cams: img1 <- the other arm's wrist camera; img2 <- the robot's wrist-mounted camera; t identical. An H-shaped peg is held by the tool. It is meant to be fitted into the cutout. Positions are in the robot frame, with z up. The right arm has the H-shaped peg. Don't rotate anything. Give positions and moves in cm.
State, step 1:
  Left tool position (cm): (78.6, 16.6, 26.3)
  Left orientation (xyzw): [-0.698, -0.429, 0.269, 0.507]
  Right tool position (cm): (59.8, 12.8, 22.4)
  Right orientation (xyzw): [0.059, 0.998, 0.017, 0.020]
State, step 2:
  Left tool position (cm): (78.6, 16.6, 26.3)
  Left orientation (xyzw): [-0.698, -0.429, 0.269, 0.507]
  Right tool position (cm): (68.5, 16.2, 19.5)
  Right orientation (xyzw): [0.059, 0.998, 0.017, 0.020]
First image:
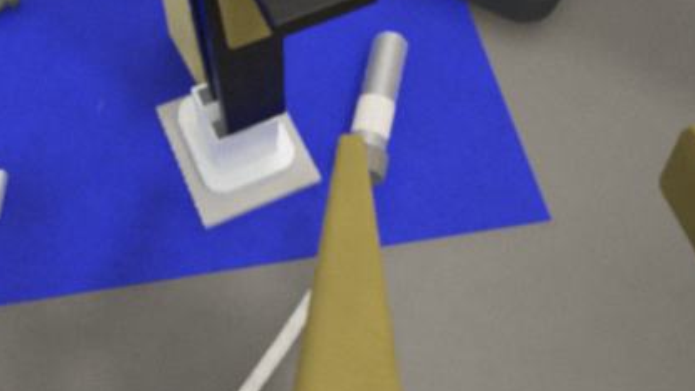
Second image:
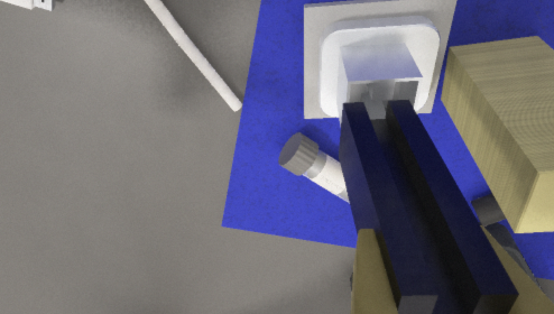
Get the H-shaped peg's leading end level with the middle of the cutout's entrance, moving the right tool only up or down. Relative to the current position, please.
(0.0, 0.0, -0.9)

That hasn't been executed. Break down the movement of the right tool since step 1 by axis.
(8.7, 3.4, -2.9)

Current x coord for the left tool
78.6

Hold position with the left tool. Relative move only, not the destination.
(0.0, 0.0, 0.0)
